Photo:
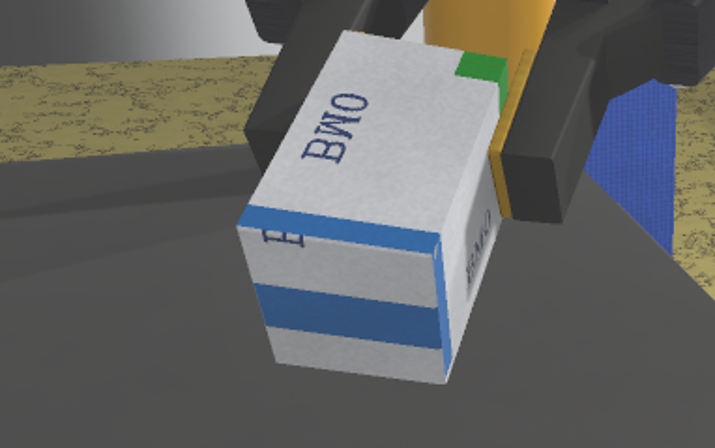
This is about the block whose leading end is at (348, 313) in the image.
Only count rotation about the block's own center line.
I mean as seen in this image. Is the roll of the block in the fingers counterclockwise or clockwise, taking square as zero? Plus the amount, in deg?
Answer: Clockwise, 6°

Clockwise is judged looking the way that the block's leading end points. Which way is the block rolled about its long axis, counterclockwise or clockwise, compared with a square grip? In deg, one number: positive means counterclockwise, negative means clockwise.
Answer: 6
